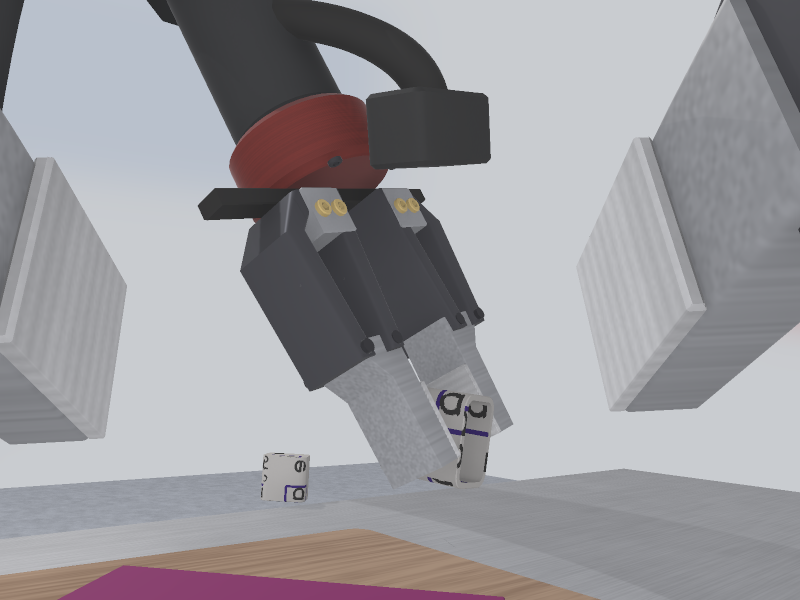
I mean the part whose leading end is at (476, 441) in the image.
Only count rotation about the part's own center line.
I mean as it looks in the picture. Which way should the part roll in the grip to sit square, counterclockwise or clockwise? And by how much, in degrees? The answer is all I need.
counterclockwise, 17°

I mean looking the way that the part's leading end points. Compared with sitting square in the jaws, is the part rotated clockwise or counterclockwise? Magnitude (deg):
counterclockwise, 17°

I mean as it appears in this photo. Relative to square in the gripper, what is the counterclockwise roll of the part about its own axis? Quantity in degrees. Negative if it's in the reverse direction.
-17
